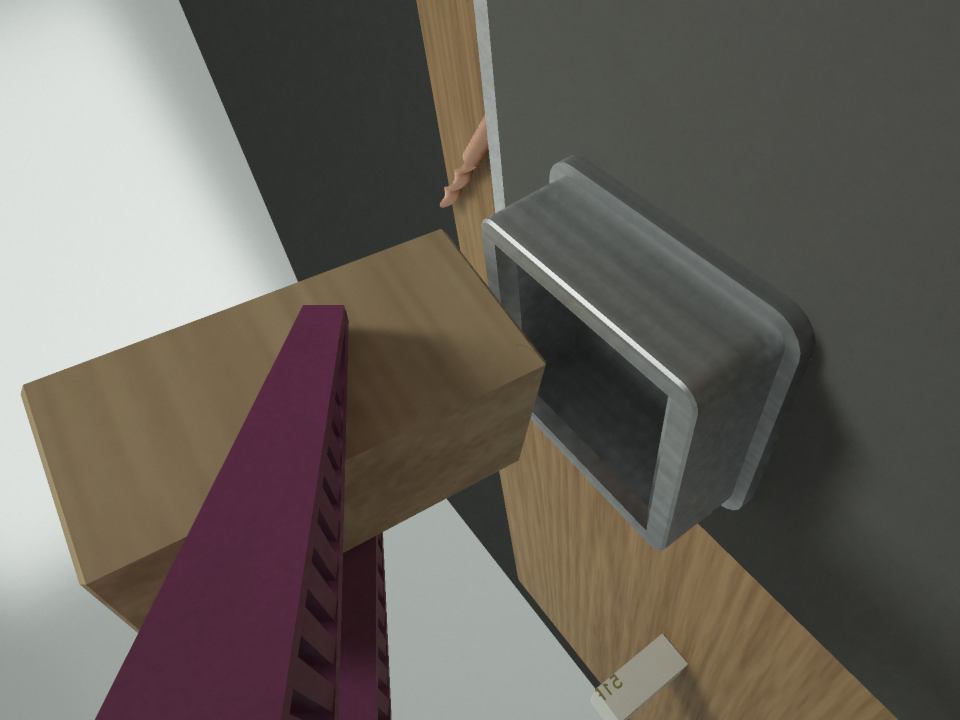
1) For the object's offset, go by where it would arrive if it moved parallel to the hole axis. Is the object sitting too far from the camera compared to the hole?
Yes
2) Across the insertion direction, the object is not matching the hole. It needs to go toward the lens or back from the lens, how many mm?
Toward the lens, 7.4 mm.
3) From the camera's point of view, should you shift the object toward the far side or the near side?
The near side
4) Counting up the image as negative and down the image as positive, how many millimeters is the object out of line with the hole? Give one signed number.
-12.2 mm
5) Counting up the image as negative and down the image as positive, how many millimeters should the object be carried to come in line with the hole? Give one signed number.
+12.2 mm
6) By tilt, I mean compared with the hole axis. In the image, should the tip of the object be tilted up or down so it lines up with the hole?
up
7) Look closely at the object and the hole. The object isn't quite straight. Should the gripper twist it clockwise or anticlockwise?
anticlockwise
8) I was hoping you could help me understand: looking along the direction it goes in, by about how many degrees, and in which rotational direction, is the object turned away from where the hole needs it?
9.1° clockwise
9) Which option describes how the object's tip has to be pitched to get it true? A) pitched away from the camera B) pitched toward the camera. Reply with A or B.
B
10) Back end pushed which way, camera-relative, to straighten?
Away from the camera.
